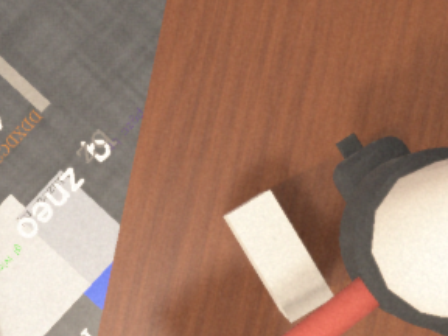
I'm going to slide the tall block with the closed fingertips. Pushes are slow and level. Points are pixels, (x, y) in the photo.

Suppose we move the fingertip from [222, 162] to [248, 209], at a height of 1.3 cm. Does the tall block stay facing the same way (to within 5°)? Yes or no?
Yes
